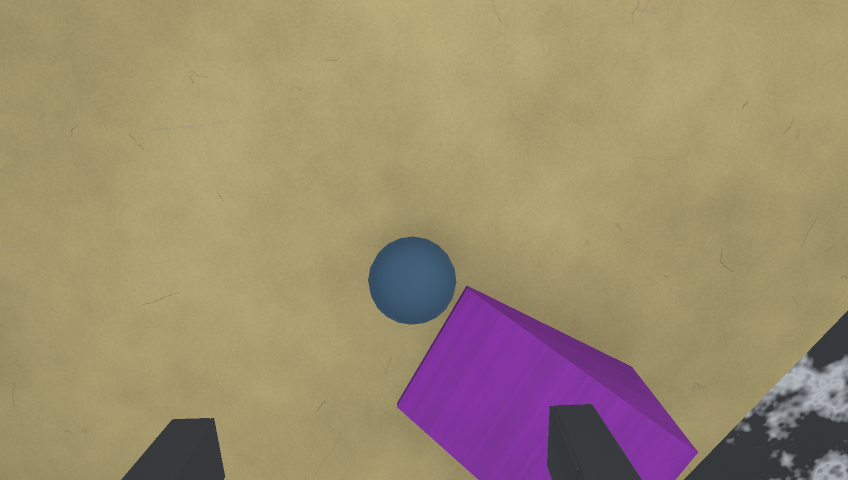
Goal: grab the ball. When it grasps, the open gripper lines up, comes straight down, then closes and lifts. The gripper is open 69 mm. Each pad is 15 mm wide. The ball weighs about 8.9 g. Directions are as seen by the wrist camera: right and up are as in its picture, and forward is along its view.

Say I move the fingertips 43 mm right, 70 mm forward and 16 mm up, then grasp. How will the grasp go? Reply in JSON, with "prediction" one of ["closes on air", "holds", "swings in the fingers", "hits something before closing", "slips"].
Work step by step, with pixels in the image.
Open fingertips: (425, 319) and (620, 312)
Their height above the table: 18 mm
Way in: a finger hits the ball at (411, 314).
Answer: {"prediction": "hits something before closing"}

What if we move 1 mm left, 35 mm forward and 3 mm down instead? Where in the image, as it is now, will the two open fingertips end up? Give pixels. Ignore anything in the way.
(269, 407) and (513, 398)

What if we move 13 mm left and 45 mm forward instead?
(238, 384) and (467, 376)

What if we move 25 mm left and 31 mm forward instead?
(174, 399) and (426, 390)

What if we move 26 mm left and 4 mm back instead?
(84, 455) and (424, 443)

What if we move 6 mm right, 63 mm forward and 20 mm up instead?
(316, 309) and (519, 301)
